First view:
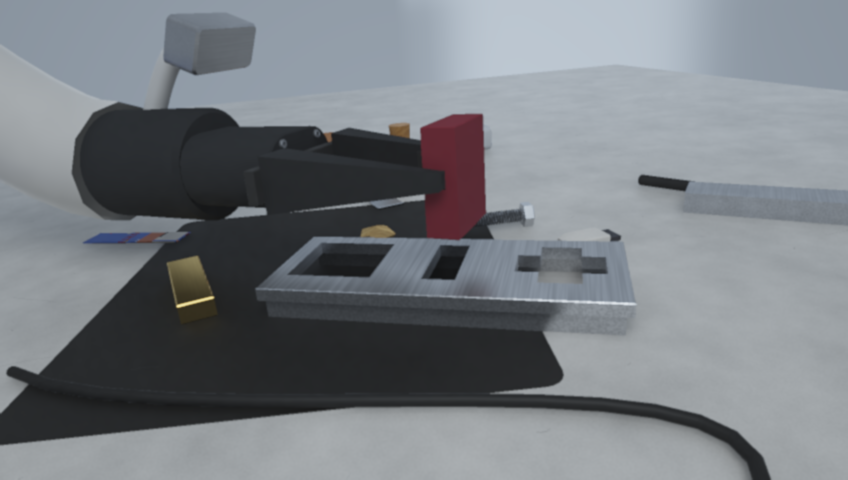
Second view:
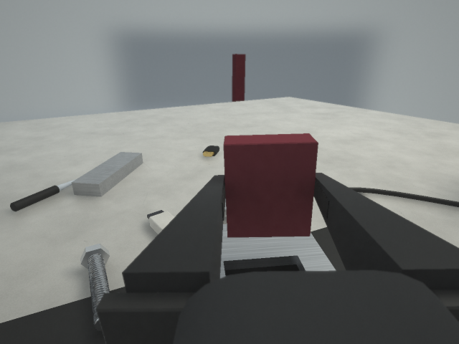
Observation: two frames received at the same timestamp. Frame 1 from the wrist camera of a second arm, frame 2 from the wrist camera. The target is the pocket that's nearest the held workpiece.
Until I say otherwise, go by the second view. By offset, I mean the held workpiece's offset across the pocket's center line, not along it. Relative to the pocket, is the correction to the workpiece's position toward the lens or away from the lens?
Toward the lens
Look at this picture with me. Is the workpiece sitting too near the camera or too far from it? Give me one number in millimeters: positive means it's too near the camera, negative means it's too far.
-8 mm
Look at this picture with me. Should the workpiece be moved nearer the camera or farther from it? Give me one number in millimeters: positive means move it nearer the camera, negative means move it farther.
+8 mm
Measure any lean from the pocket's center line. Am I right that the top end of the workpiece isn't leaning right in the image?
Yes
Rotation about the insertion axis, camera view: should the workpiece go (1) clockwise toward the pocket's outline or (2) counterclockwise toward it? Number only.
2
